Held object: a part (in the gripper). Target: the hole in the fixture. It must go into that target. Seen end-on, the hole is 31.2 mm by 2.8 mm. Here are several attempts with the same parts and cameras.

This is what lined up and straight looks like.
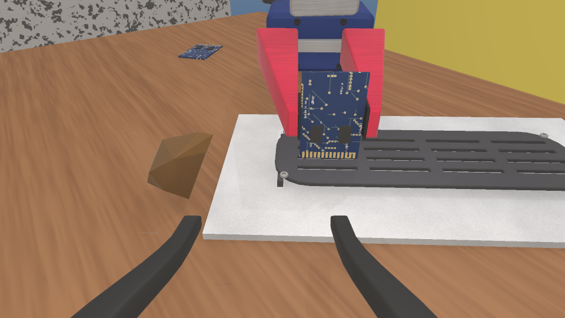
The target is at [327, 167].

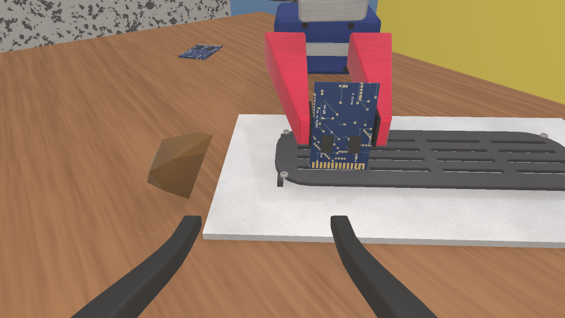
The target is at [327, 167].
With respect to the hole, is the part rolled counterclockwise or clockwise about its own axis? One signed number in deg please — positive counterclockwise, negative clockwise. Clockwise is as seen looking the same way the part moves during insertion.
0
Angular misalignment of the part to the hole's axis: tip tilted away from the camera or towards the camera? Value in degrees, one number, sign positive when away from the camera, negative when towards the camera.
-6
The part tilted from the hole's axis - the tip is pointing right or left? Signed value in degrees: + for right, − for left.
0
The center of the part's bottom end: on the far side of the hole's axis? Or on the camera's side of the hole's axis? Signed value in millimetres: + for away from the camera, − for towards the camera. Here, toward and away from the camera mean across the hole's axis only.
-0.3
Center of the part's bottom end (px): [337, 168]
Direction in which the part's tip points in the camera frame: [-0.01, 0.88, 0.48]
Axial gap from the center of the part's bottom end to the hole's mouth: 0.4 mm

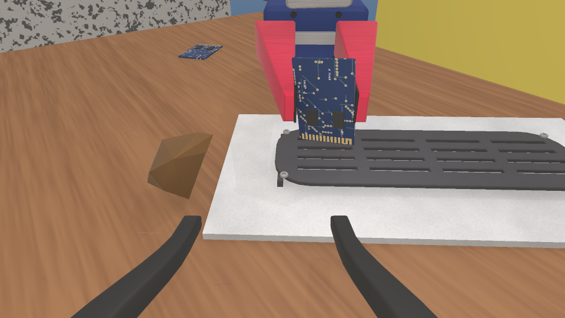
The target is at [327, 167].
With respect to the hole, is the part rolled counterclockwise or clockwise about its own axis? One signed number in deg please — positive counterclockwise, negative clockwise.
-20
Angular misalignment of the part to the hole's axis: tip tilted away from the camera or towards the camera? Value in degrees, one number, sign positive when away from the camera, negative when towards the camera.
2
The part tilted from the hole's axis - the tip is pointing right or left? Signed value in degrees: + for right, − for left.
6
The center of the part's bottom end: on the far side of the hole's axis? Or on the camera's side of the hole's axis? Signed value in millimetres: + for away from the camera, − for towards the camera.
10.2
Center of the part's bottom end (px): [326, 141]
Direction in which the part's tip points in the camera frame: [0.12, 0.80, 0.59]
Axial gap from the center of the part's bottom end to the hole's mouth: 9.9 mm

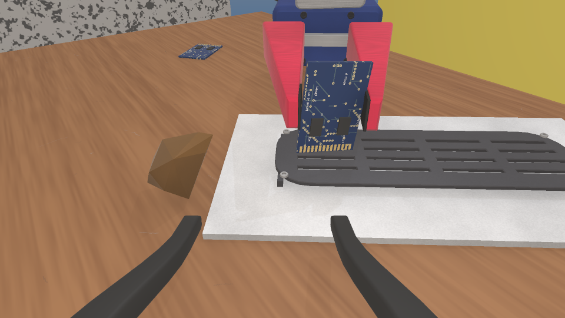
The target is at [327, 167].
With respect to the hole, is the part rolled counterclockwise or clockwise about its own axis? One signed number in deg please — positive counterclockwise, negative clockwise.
15
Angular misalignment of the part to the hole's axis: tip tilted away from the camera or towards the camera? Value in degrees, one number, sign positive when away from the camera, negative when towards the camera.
-1
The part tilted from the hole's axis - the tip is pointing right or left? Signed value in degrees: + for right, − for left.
-5
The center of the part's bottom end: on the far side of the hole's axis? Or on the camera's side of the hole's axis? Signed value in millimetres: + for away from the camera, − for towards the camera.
-2.1
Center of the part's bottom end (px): [324, 150]
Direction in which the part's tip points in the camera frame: [-0.08, 0.82, 0.57]
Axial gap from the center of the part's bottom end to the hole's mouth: 11.9 mm

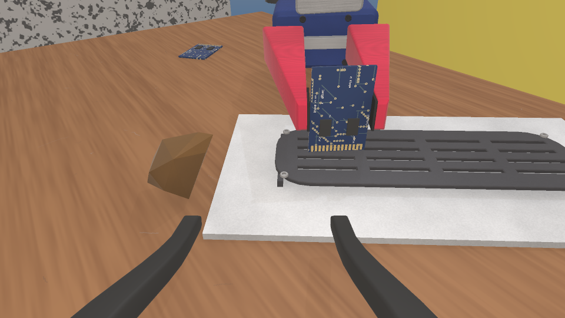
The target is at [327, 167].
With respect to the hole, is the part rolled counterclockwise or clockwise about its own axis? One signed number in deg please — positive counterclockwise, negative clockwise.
6
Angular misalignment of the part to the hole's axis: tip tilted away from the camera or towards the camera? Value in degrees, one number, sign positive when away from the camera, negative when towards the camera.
0
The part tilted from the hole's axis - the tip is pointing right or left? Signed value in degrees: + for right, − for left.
0
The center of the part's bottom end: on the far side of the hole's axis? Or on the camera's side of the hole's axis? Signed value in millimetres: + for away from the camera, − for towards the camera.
6.5
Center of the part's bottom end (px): [336, 150]
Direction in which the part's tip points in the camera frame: [0.01, 0.82, 0.57]
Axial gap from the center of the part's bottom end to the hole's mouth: 7.2 mm

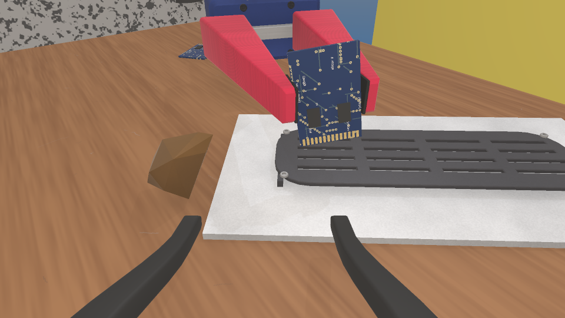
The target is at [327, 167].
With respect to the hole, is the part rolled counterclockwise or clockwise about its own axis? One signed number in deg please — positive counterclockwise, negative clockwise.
6
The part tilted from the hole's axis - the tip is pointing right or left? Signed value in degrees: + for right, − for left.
8
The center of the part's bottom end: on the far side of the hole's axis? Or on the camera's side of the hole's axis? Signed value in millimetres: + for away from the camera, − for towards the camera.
-4.7
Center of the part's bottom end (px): [330, 141]
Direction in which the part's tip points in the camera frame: [0.15, 0.82, 0.56]
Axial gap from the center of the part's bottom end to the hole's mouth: 19.6 mm

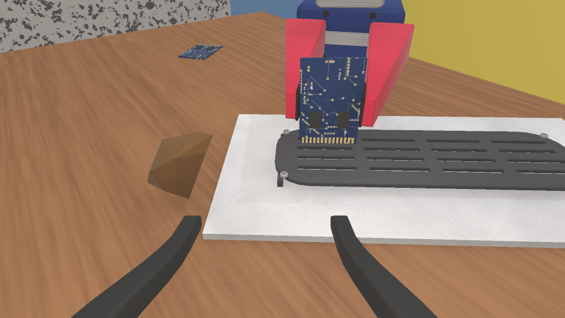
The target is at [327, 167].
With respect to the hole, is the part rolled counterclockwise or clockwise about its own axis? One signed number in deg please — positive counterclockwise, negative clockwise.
0
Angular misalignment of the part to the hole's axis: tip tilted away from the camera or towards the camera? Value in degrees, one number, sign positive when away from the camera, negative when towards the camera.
1
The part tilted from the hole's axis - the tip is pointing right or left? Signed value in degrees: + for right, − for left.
0
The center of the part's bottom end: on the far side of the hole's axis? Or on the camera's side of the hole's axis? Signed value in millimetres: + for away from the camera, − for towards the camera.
7.4
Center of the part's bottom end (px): [327, 143]
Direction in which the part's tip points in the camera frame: [0.02, 0.81, 0.59]
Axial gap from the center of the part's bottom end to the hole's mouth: 10.7 mm

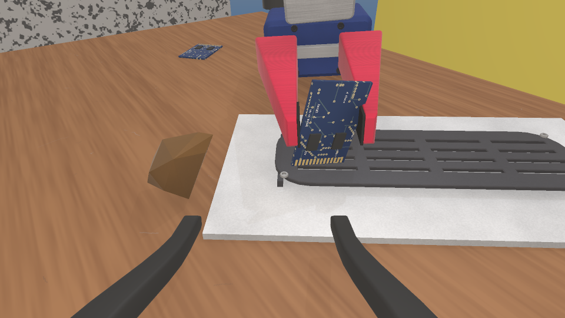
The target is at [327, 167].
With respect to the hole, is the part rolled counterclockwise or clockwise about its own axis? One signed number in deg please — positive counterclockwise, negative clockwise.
22
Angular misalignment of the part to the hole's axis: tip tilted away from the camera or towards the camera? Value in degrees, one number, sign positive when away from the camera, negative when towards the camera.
0
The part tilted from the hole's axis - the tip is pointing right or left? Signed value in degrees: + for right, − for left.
-11
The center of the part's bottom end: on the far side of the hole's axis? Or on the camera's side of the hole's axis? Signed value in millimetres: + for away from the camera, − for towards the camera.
-3.8
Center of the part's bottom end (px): [317, 163]
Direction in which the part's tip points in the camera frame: [-0.18, 0.79, 0.59]
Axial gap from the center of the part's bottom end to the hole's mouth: 4.9 mm
